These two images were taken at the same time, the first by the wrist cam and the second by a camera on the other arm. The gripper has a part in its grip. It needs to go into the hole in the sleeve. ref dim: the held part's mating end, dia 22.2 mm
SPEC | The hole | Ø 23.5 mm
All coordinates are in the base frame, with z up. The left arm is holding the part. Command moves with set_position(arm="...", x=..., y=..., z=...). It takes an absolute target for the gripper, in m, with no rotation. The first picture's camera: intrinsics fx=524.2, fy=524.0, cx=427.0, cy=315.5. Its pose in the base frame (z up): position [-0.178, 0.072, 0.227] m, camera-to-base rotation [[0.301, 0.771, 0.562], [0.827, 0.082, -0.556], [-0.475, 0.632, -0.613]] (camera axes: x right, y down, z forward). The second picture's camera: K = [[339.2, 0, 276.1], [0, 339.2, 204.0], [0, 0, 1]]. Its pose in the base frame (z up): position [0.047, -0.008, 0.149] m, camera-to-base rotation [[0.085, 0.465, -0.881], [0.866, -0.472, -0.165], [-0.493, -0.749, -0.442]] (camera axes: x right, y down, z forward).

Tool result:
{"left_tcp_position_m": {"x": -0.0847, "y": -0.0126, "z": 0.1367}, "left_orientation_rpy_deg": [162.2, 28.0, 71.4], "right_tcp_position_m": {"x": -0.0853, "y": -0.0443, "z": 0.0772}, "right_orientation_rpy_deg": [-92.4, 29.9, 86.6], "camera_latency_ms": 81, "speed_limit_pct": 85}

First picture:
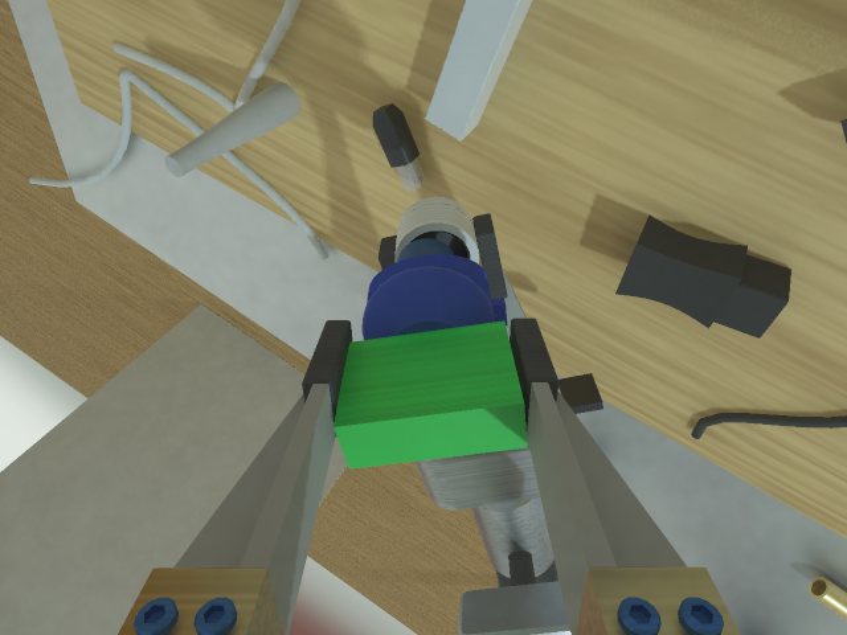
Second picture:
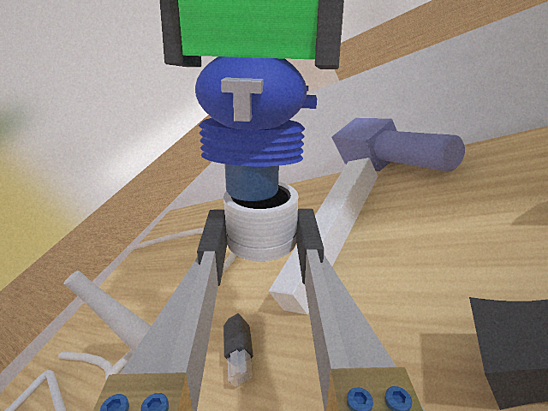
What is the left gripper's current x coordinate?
-0.0847

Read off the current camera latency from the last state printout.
81 ms

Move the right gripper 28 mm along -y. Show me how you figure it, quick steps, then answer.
Now at {"x": -0.0853, "y": -0.0443, "z": 0.0772}
Move by {"x": 0.0000, "y": -0.0280, "z": 0.0000}
x: -0.0853 + 0.0000 = -0.0853
y: -0.0443 - 0.0280 = -0.0723
z: 0.0772 + 0.0000 = 0.0772
So: set_position(arm="right", x=-0.0853, y=-0.0723, z=0.0772)

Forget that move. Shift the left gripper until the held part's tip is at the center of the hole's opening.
set_position(arm="left", x=-0.0837, y=-0.0103, z=0.1333)
